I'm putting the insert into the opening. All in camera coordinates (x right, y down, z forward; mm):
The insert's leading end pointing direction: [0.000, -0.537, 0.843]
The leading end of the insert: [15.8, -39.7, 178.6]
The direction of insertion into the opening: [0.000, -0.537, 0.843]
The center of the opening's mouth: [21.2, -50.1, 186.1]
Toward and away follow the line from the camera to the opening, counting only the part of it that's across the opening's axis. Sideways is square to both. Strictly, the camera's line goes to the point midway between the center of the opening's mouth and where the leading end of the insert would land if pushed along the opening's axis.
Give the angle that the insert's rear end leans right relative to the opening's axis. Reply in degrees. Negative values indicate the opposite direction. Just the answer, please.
0
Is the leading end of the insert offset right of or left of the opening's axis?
left
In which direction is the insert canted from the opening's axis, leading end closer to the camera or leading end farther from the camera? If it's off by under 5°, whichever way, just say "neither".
neither
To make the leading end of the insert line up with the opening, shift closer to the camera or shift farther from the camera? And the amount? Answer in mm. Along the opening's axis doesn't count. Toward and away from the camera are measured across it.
2.9 mm closer
